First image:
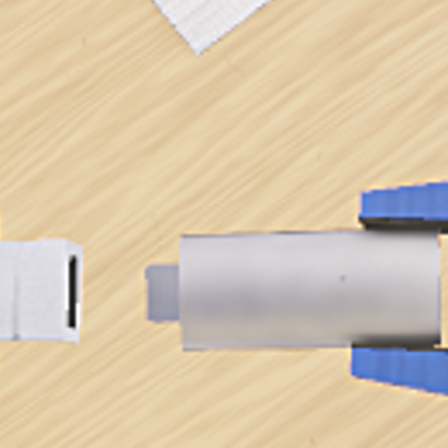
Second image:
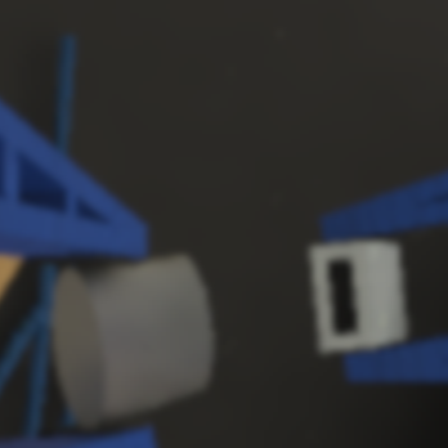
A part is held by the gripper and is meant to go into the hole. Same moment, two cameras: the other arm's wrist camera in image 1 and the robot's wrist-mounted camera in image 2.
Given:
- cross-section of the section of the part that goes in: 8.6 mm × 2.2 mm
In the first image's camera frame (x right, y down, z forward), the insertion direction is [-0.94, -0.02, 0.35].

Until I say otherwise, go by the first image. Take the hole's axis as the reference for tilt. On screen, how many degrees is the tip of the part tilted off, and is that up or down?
2.0°, down

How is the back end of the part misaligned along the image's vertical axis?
Tilted up

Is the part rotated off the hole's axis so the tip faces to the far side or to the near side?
near side

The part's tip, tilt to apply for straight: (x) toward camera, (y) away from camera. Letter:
y

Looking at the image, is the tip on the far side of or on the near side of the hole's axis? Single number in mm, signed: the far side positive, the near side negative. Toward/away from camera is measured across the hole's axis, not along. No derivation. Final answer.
17.1

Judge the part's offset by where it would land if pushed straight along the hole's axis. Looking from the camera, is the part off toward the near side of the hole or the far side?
Far side

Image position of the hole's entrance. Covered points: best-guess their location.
(72, 292)

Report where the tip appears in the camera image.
(147, 293)

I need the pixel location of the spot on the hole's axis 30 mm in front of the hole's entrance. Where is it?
(292, 294)

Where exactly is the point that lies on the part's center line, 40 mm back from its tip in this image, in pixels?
(422, 286)

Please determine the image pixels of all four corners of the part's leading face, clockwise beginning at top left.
(145, 267), (148, 268), (149, 319), (146, 319)

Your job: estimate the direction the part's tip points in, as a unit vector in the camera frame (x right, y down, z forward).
[-0.95, 0.02, 0.32]

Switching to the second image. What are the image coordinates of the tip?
(202, 320)

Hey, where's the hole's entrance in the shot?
(342, 296)

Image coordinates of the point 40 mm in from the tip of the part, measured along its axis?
(87, 347)

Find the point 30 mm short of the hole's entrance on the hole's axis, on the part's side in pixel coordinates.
(287, 301)

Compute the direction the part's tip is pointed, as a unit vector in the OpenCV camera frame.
[0.28, -0.11, 0.95]

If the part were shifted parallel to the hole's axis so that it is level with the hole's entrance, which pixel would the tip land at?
(214, 318)

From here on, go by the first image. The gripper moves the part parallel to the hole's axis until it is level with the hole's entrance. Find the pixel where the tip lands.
(110, 293)
